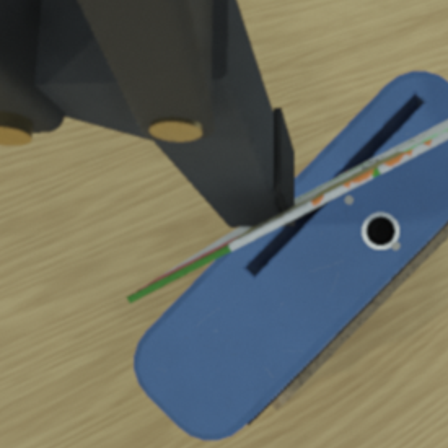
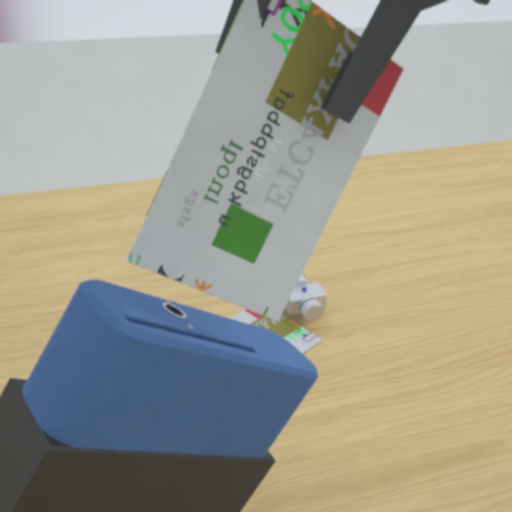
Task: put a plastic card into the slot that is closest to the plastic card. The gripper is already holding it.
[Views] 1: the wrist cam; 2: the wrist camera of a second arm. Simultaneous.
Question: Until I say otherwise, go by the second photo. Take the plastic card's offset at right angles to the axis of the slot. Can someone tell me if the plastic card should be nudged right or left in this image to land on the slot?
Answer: It should be nudged right.
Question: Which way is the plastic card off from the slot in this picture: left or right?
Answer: left
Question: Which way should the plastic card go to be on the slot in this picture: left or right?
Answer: right
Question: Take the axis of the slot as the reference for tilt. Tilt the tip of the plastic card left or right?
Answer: Left
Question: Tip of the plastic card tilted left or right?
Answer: Right
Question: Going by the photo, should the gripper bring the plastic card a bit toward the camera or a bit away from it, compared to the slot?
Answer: A bit away from the camera, 1.5 mm.
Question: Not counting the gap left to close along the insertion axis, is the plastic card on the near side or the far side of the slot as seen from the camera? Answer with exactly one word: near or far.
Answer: near
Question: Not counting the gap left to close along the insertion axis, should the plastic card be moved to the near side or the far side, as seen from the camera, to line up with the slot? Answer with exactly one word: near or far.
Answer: far
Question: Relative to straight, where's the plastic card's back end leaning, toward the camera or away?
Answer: It's leaning away from the camera.
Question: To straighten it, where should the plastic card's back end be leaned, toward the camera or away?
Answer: It should be leaned toward the camera.
